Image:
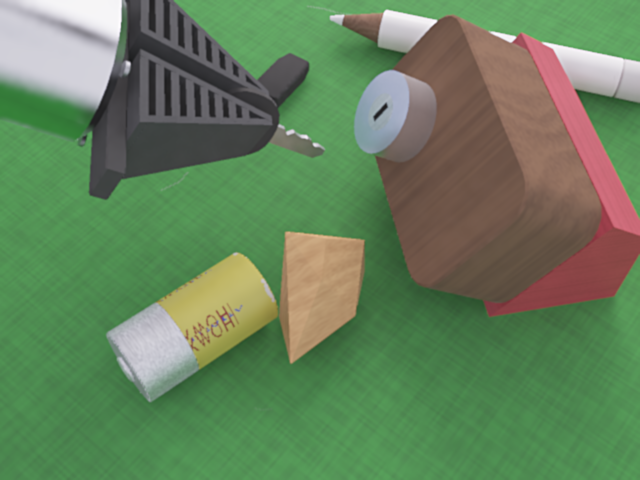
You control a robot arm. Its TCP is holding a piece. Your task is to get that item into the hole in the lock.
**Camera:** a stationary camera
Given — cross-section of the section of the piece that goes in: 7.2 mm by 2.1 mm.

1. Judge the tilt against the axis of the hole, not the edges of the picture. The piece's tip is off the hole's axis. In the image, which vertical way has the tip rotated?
Down
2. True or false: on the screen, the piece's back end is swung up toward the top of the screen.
True
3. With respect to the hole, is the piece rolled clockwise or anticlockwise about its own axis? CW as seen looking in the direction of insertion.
Anticlockwise
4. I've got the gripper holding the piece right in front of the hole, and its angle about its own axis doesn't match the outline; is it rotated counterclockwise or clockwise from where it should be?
It's rotated 16° counterclockwise from where it should be.
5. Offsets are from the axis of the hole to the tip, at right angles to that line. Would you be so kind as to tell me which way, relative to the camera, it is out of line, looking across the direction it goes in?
Away from the camera
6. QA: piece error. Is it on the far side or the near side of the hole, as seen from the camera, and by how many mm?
Far side, 26 mm
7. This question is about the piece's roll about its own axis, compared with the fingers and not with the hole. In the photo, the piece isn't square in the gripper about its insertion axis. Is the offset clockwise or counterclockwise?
Counterclockwise
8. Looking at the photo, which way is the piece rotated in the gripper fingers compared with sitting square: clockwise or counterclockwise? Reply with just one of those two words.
counterclockwise
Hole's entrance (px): [380, 111]
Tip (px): [322, 151]
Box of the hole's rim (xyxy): [372, 101, 388, 122]
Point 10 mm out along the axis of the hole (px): [357, 103]
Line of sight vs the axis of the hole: 55 degrees
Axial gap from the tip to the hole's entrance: 1 mm
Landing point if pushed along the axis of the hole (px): [324, 151]
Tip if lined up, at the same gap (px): [378, 111]
